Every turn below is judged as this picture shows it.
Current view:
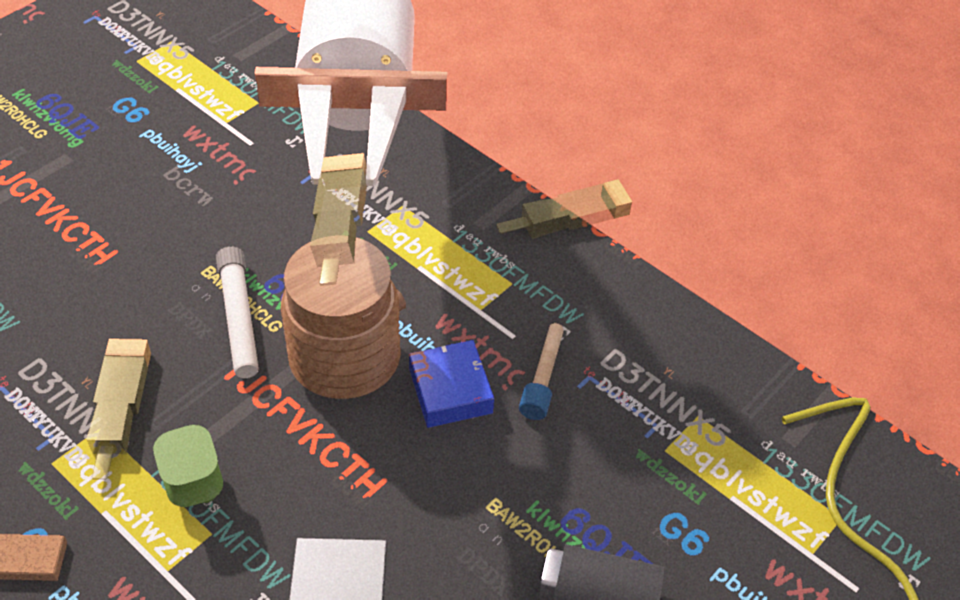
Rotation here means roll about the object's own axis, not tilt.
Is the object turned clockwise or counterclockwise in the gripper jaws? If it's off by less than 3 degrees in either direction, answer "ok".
Counterclockwise
